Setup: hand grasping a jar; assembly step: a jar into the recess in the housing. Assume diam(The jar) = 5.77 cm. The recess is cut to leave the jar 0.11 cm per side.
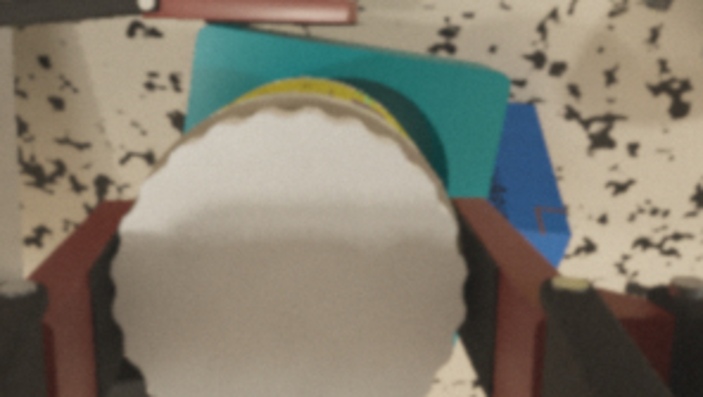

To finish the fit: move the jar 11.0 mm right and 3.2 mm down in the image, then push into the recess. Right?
No. Tilt the jar's back end 3° right and 4° down in the image, pivoting on its leading end. Then make that move, and slide it straight in.
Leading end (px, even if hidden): (306, 188)
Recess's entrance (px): (343, 182)
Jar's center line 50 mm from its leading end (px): (298, 229)
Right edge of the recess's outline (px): (448, 182)
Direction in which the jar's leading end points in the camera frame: [0.03, -0.17, 0.99]
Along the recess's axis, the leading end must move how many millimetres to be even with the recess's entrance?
Hard to tell from nearly end-on: probably 3 to 29 mm. A look from the side would help.
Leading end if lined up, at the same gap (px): (348, 200)
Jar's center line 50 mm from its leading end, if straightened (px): (309, 245)
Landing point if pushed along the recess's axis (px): (305, 171)
